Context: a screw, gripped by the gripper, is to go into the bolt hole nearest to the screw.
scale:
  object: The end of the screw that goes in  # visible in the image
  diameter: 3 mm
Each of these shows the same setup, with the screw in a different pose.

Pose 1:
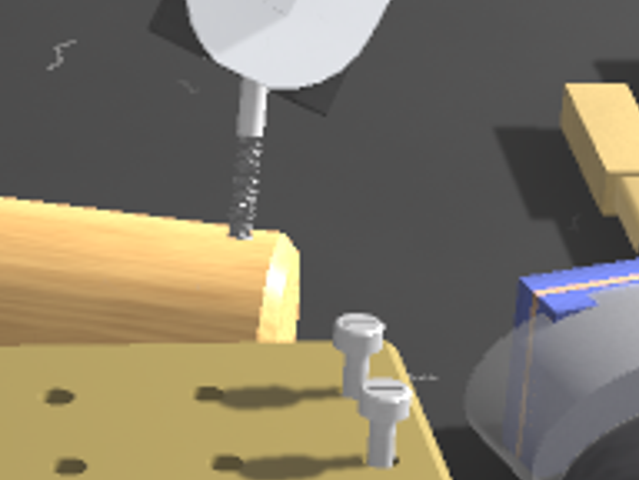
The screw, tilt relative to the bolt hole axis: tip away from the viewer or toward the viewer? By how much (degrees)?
Toward, 18°
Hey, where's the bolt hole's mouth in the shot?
(207, 394)

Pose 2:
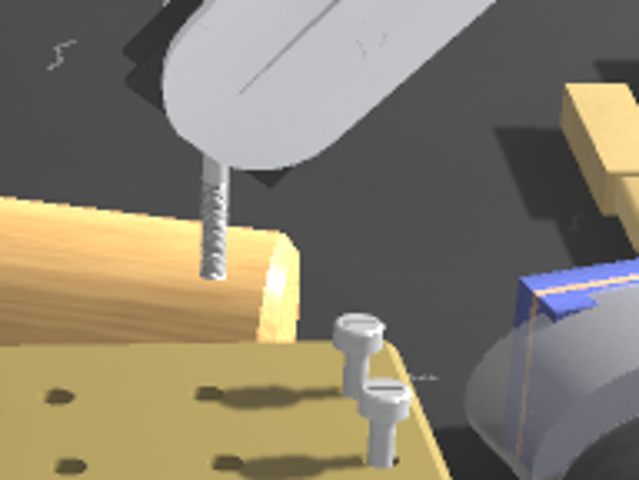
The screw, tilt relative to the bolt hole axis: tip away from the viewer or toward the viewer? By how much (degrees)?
Toward, 1°
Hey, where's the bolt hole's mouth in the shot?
(207, 394)

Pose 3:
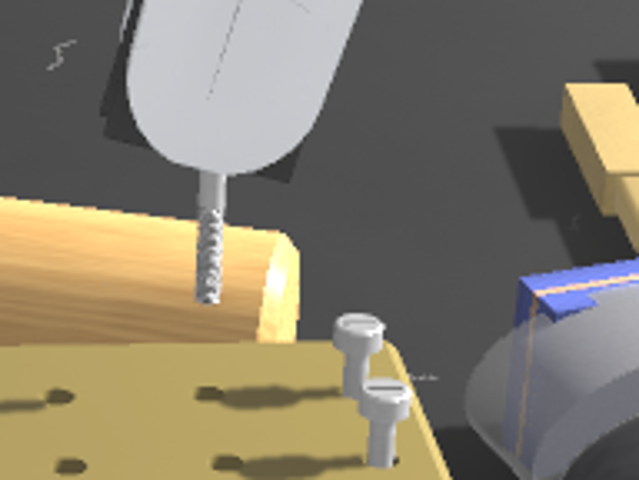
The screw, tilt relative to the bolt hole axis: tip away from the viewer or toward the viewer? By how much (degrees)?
0°
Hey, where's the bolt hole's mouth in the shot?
(207, 394)

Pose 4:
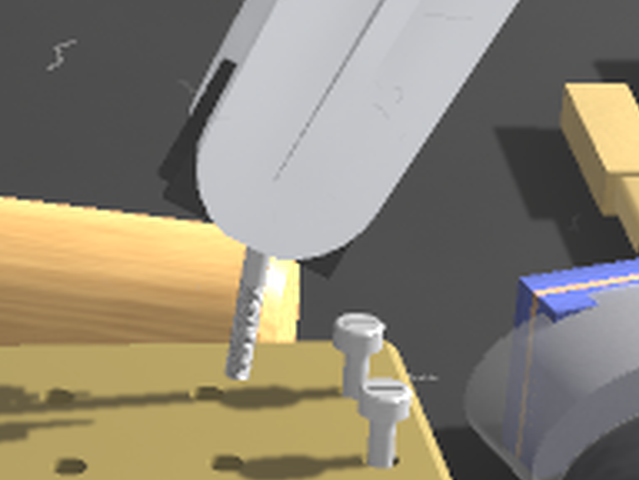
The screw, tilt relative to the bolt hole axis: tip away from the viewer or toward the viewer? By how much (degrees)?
Toward, 1°
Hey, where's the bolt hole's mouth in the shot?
(207, 394)

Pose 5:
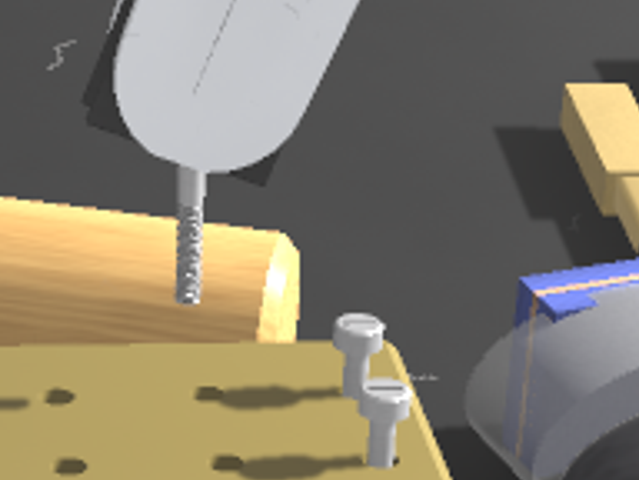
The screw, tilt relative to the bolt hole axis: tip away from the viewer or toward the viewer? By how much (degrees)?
Toward, 5°
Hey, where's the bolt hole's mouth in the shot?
(207, 394)

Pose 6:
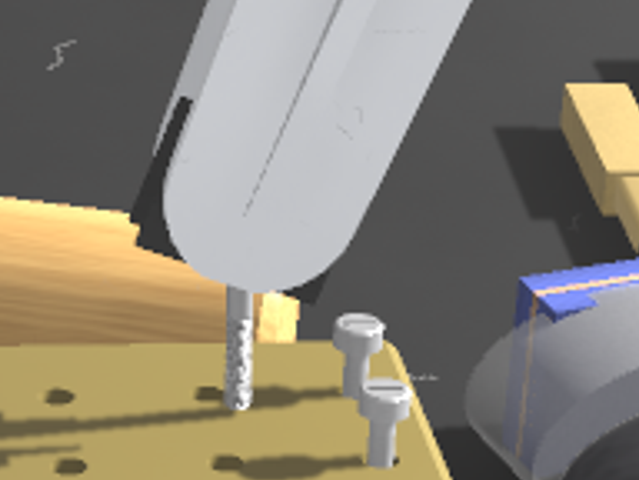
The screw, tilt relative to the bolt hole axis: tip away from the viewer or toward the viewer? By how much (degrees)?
Away, 5°
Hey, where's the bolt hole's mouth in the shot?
(207, 394)

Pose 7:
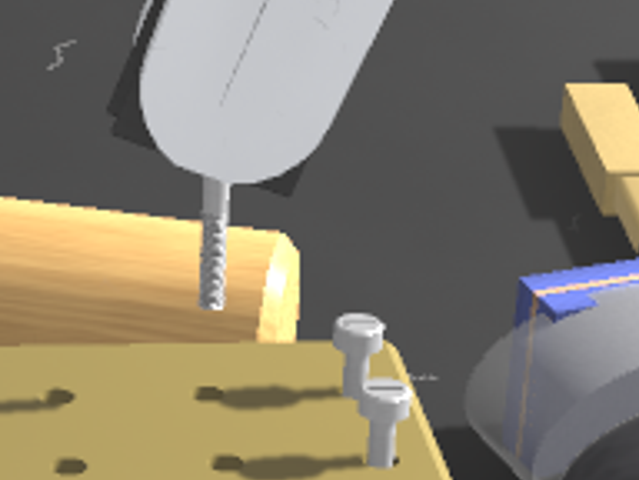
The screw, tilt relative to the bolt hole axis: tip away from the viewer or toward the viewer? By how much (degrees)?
0°
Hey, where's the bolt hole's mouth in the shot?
(207, 394)

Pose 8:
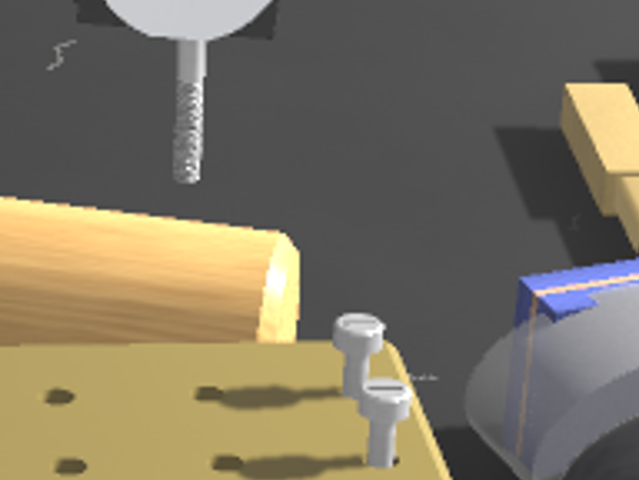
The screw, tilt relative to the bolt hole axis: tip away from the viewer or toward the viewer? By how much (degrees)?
Toward, 1°
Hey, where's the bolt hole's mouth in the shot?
(207, 394)
